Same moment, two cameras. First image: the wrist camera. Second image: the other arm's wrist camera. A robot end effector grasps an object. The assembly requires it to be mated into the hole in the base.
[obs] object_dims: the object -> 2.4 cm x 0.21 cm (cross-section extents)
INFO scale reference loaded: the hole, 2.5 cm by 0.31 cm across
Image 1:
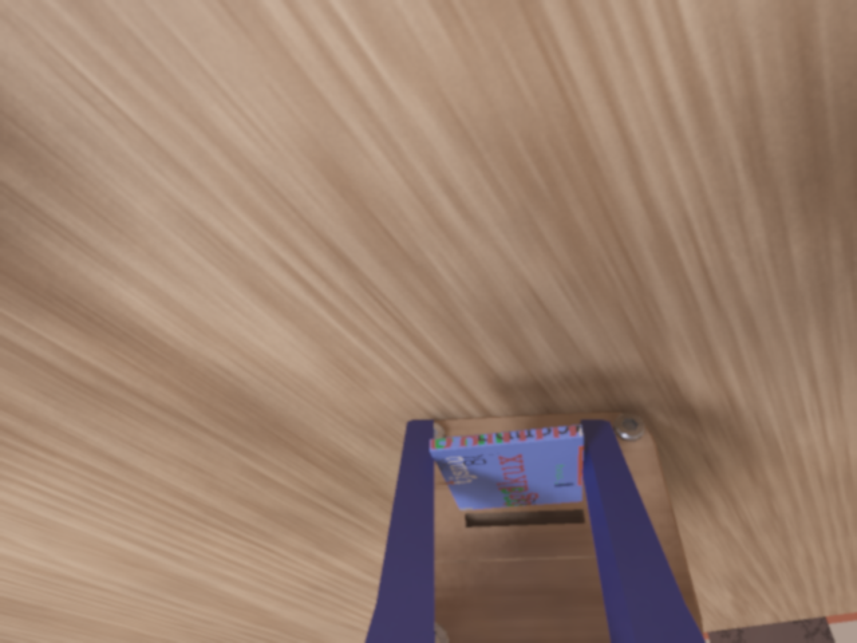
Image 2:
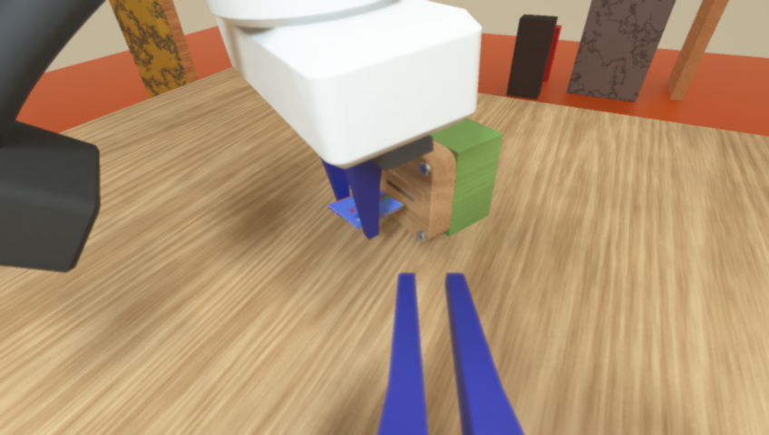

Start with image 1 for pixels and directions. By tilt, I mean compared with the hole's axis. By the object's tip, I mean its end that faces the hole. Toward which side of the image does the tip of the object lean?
Right
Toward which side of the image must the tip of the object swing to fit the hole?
Left
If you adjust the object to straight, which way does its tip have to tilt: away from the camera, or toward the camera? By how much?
Toward the camera, 7 degrees
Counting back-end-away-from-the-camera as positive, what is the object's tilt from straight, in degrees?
-7 degrees
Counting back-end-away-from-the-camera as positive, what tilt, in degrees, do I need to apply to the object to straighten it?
7 degrees
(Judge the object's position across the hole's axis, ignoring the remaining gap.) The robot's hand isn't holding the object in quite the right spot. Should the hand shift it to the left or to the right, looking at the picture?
It should shift it to the right.
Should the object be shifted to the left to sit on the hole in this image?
No
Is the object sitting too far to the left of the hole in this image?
Yes
